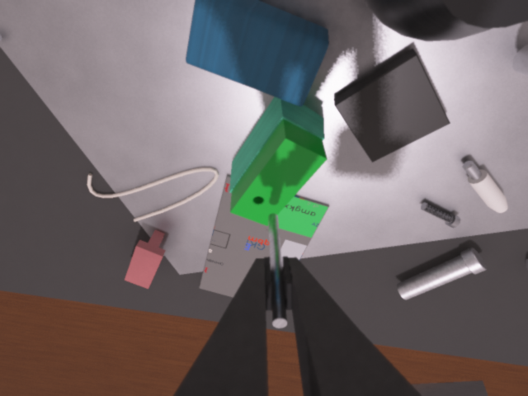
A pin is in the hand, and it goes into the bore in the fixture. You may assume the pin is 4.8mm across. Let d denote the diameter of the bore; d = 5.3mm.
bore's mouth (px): [258, 200]
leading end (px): [273, 217]
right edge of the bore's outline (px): [263, 200]
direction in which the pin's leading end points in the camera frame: [-0.03, -0.53, 0.85]
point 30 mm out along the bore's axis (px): [259, 250]
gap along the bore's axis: 8.9 mm
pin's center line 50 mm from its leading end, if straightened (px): [278, 317]
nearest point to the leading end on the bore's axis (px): [258, 214]
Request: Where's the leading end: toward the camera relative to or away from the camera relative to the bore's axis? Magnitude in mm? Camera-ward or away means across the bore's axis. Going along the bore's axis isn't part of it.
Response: away, 2.6 mm
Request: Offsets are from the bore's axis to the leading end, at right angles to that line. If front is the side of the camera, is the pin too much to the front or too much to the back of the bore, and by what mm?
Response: Too much to the back, 2.6 mm.
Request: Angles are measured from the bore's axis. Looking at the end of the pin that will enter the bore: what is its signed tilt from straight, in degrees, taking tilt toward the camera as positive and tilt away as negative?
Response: -13°
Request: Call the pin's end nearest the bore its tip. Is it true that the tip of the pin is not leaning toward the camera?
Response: Yes
